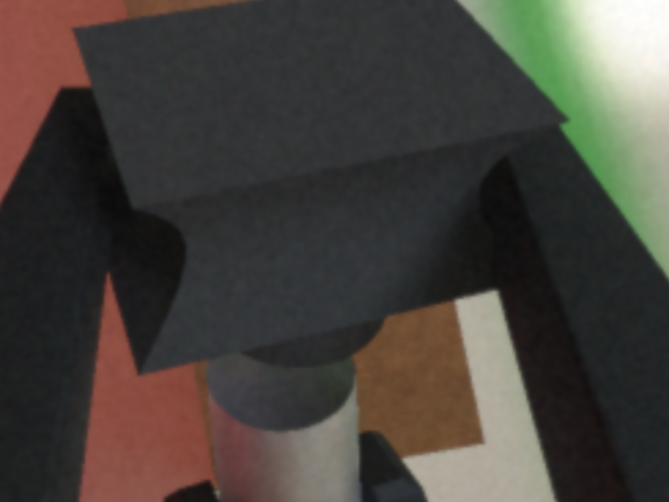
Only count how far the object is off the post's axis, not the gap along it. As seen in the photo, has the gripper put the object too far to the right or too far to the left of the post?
It has put it too far to the right.
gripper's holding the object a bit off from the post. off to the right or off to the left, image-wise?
to the right
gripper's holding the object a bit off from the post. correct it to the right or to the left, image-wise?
to the left
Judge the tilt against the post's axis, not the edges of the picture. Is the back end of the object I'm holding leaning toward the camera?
Yes.
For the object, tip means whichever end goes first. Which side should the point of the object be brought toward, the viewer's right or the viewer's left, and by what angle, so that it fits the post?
The viewer's right, 5°
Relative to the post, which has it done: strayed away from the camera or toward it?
away
